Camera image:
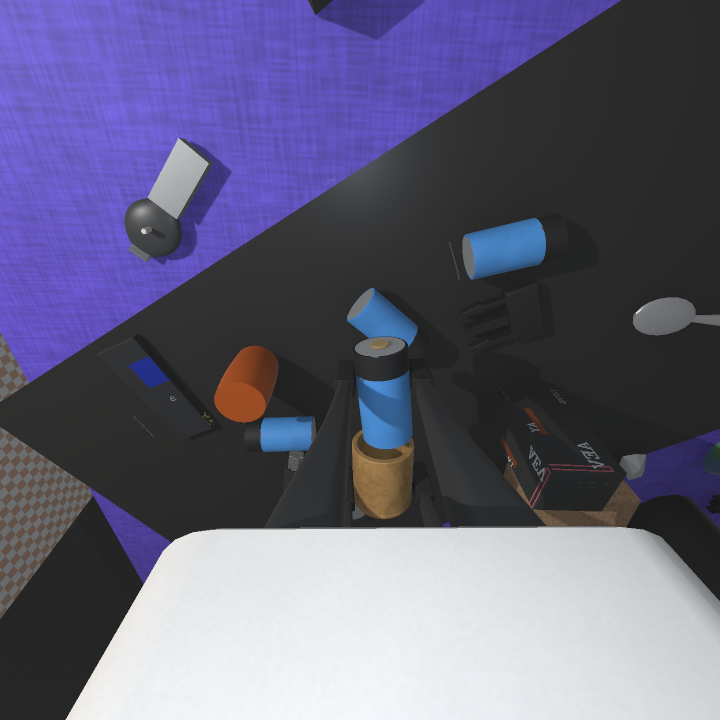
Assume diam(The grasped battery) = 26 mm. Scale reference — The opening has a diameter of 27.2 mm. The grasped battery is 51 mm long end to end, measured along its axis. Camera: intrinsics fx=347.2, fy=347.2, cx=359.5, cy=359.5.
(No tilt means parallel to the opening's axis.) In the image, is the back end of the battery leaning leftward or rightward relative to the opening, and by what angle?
Leftward, 5°
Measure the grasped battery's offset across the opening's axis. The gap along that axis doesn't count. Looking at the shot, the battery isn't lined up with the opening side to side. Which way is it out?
Right
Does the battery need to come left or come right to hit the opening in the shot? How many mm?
Left, 2.5 mm
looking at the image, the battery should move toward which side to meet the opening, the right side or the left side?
the left side
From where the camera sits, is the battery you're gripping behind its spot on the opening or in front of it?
Behind
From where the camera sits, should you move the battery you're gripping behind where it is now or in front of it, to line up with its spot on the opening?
In front
